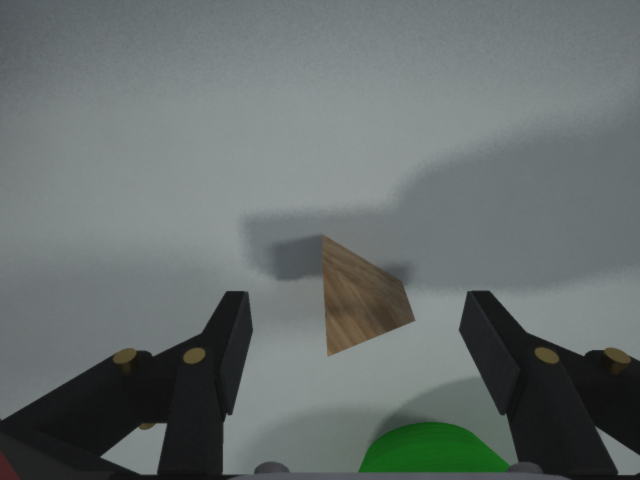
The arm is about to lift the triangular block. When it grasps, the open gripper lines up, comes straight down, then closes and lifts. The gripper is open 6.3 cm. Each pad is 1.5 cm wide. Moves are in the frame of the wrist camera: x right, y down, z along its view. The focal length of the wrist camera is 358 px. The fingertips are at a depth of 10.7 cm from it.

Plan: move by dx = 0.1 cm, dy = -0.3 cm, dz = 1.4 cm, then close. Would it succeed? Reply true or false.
true

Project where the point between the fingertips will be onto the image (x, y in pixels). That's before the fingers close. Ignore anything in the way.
(354, 295)

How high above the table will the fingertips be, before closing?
0.8 cm

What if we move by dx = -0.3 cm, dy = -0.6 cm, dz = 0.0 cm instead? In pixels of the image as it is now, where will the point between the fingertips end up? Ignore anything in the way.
(344, 290)

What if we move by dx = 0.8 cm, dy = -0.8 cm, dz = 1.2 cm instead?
(376, 278)

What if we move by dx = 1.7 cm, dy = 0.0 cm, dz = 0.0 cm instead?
(412, 311)
